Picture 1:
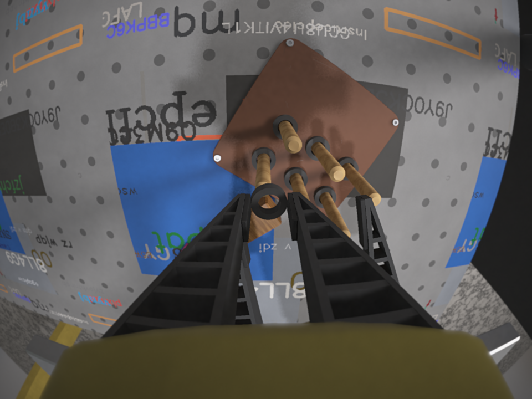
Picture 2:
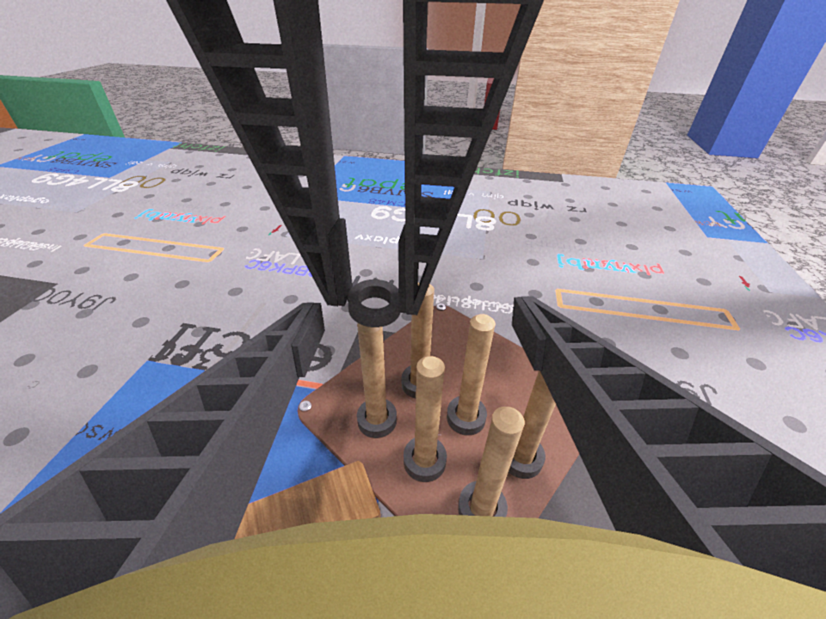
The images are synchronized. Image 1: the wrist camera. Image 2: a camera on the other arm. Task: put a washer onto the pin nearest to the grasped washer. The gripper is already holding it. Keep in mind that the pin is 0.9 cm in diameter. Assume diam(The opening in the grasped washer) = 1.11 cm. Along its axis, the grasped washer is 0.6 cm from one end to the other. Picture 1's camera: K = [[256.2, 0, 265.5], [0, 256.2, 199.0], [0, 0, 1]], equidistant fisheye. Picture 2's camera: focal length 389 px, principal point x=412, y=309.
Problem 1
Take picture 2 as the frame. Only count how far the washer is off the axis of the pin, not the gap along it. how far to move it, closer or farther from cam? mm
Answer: farther, 2 mm
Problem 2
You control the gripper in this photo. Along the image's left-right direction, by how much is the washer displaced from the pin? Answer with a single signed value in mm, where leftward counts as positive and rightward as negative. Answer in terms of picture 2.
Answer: -2 mm
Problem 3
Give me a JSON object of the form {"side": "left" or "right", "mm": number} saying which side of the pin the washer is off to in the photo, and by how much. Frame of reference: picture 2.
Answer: {"side": "right", "mm": 2}
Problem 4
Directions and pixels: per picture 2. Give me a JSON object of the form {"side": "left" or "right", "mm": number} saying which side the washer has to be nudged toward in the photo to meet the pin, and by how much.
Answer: {"side": "left", "mm": 2}
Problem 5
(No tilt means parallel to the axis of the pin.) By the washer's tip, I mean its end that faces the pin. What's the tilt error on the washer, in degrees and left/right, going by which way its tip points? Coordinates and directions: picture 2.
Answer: 3° left
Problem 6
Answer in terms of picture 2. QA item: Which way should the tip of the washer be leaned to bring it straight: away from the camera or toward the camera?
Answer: The tip should be leaned 4° toward the camera.
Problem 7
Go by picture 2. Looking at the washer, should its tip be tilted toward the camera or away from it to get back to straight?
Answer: toward
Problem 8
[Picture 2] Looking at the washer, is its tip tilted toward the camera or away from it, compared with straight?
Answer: away
